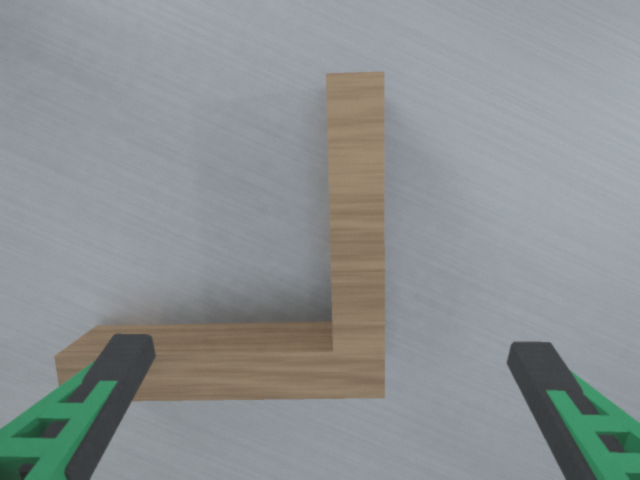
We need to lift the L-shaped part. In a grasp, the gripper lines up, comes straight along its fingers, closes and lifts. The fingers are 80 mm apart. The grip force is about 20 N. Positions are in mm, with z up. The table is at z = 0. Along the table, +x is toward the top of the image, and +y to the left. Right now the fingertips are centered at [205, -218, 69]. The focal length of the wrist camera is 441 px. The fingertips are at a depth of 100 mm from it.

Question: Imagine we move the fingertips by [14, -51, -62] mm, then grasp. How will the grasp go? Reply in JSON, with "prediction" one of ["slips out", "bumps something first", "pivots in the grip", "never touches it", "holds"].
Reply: {"prediction": "bumps something first"}

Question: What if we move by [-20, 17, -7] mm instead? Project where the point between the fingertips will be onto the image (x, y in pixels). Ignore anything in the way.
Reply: [262, 409]

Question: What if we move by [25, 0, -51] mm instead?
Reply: [330, 209]

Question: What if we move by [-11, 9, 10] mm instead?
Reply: [288, 420]

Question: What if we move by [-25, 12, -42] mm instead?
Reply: [292, 362]

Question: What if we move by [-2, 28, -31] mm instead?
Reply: [235, 307]

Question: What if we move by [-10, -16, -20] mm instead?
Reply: [387, 353]

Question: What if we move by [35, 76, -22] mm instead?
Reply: [46, 187]
